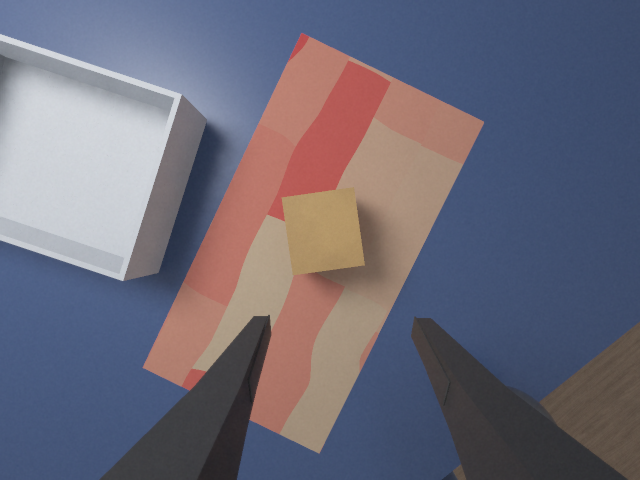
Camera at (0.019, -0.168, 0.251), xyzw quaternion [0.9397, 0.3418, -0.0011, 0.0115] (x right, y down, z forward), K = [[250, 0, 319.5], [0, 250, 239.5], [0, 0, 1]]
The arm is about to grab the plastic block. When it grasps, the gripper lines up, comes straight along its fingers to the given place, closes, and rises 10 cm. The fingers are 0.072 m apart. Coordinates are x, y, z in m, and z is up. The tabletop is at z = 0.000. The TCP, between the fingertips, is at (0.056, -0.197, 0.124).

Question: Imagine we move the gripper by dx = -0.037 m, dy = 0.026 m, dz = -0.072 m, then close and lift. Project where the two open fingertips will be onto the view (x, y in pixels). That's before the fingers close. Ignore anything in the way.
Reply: (274, 237) and (365, 237)

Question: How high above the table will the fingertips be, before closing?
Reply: 0.052 m

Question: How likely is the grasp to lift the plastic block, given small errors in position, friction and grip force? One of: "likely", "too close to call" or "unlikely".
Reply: unlikely

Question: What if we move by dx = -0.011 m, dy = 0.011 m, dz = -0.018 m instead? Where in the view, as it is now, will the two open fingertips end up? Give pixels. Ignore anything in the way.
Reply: (275, 287) and (399, 288)

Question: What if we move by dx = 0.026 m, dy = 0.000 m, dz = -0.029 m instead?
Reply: (312, 334) and (427, 336)
